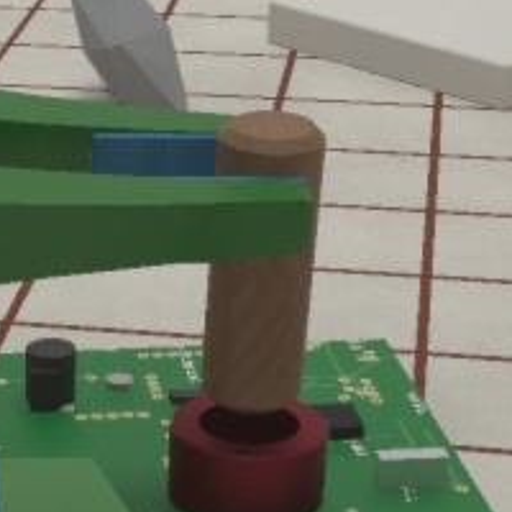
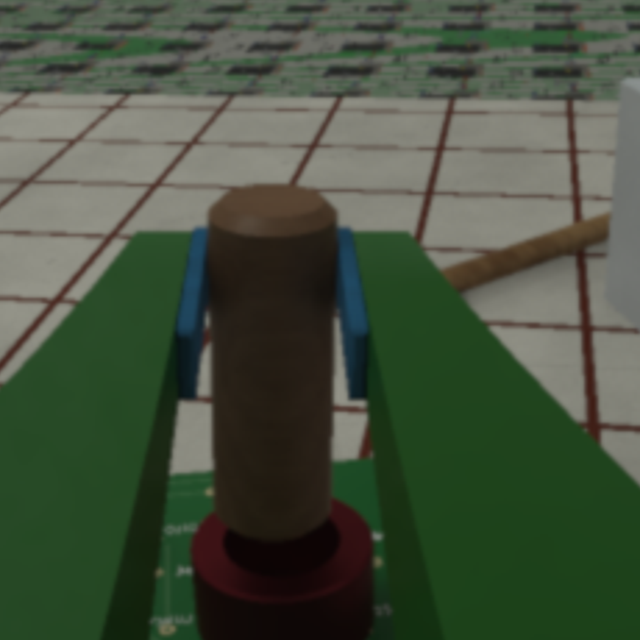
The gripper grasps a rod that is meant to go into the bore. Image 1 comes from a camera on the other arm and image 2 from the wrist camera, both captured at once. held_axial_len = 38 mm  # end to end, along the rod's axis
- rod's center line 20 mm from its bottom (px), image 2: (272, 355)
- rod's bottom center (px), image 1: (249, 395)
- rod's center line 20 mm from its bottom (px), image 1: (261, 256)
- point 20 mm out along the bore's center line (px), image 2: (274, 385)

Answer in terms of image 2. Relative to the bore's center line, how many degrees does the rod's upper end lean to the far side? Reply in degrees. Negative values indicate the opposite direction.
0.9
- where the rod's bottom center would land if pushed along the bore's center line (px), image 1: (248, 419)
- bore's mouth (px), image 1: (249, 422)
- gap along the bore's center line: 3.5 mm
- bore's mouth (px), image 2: (281, 539)

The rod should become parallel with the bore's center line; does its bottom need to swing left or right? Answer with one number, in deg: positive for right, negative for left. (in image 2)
2.5

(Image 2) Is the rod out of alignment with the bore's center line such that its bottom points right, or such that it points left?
left
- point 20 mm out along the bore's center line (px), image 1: (257, 282)
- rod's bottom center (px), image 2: (272, 513)
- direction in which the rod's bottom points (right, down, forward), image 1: [0.00, 0.86, 0.51]
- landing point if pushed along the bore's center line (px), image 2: (273, 539)

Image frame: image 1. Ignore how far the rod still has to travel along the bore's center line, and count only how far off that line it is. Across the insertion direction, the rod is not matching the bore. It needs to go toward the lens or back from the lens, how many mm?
Toward the lens, 0.9 mm.
